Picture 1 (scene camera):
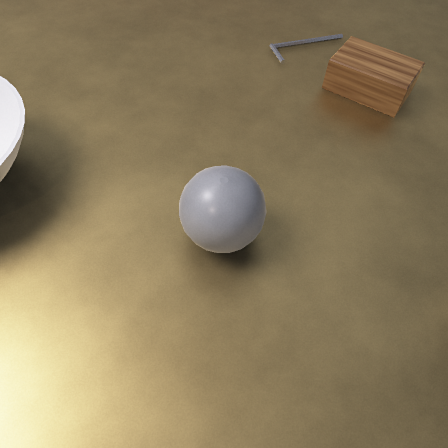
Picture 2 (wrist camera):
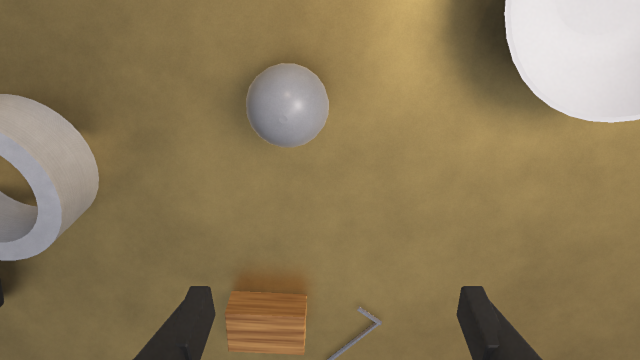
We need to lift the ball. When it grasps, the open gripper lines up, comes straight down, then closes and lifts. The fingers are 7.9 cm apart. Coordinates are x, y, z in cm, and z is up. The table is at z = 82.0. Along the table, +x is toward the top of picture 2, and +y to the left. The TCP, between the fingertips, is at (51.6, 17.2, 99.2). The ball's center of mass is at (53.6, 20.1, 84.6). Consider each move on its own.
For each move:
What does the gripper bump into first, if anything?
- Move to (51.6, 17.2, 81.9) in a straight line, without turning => The ball
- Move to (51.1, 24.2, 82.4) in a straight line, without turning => The ball
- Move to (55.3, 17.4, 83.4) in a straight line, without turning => The ball
